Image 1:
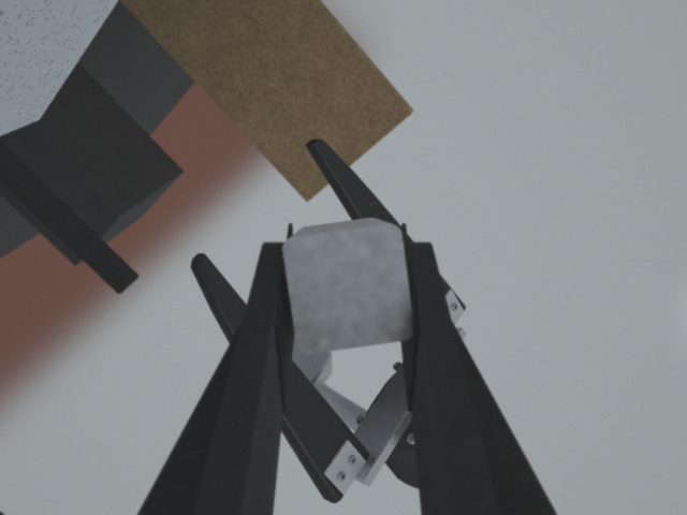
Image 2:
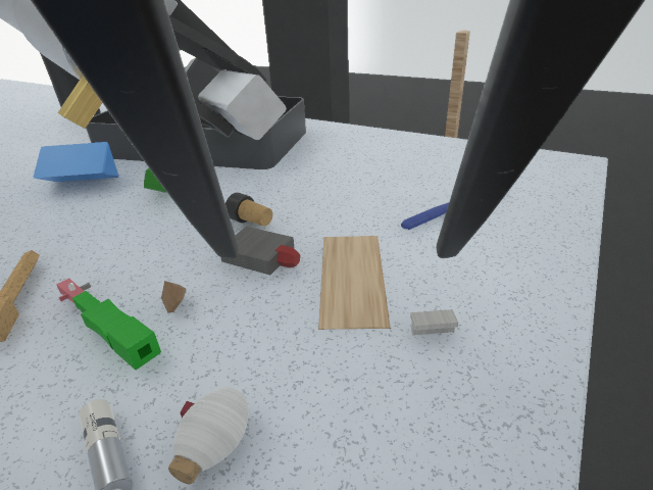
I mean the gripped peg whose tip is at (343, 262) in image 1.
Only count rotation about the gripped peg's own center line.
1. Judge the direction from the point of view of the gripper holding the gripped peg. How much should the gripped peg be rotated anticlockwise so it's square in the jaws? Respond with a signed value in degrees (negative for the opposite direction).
-7.7
